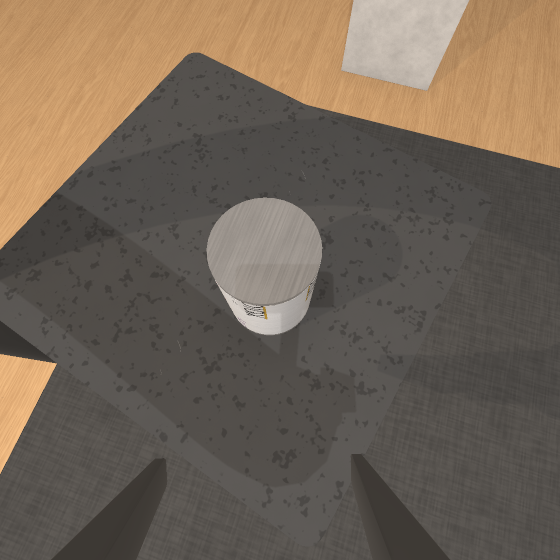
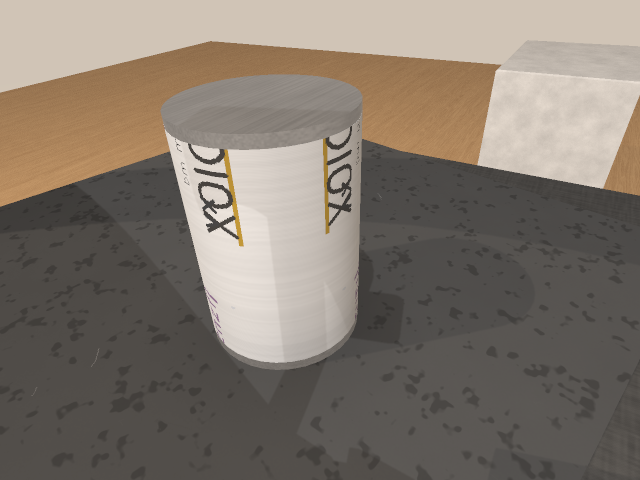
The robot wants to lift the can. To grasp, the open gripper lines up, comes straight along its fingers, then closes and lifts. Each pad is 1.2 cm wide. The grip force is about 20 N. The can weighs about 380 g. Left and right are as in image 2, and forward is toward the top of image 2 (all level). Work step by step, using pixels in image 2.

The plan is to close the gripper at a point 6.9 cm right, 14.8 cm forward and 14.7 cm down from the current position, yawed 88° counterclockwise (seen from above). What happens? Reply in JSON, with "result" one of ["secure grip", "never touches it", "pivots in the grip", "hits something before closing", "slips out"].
Open fingertips: (356, 286) and (375, 212)
Their height above the table: 1.8 cm
Way in: a finger hits the can at (357, 265).
Answer: {"result": "hits something before closing"}
